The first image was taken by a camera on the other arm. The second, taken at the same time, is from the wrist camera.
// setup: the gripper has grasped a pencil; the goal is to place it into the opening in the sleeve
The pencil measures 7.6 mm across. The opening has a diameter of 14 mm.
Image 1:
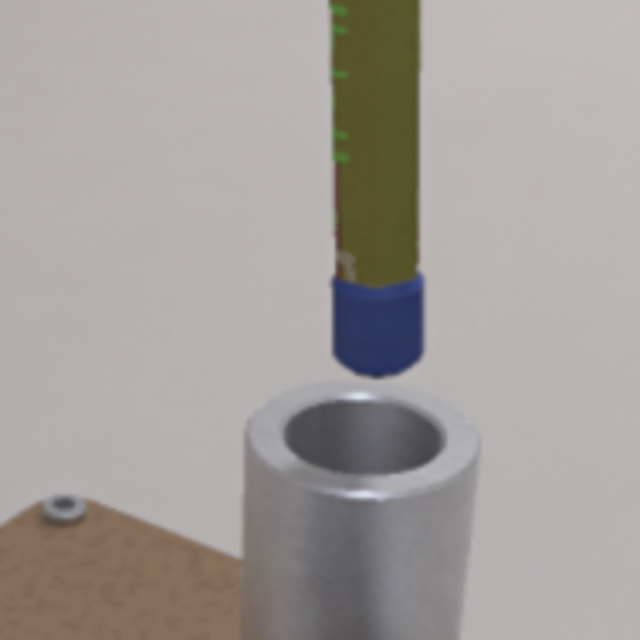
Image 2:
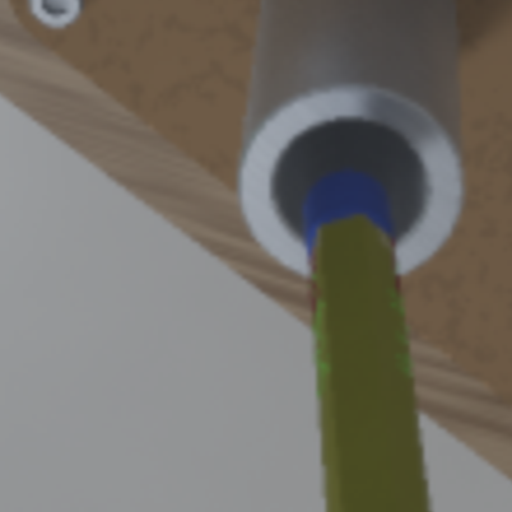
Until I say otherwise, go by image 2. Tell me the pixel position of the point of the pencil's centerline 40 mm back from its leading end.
(373, 463)
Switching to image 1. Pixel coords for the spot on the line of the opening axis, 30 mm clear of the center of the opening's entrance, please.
(385, 96)
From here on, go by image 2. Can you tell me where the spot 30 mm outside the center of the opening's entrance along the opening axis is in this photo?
(342, 366)
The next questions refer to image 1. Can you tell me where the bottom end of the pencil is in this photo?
(378, 362)
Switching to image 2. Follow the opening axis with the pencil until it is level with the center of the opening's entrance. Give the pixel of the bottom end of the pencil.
(348, 160)
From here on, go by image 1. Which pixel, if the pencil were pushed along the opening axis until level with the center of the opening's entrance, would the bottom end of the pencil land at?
(372, 449)
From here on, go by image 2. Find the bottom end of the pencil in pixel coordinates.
(346, 204)
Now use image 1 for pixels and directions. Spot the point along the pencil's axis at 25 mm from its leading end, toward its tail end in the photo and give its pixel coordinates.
(376, 66)
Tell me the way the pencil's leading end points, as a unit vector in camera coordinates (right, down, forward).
[0.05, 0.85, 0.52]
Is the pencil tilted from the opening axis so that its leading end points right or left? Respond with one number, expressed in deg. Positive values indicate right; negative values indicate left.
+4
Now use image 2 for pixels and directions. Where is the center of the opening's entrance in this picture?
(350, 189)
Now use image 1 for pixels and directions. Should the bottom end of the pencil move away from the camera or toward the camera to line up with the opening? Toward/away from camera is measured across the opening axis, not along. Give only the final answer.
away
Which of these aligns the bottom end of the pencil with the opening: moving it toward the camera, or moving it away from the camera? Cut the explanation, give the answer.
away
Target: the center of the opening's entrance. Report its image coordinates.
(362, 432)
